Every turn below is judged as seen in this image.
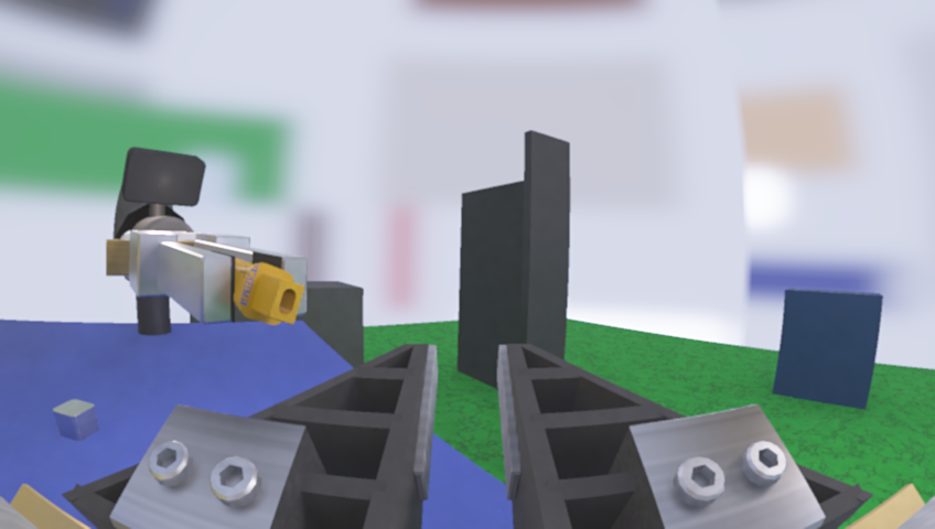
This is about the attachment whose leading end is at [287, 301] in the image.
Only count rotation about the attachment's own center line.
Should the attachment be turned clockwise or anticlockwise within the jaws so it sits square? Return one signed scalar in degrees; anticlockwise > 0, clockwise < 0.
18.8
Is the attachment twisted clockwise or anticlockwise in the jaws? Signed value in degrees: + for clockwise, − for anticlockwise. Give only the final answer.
18.8
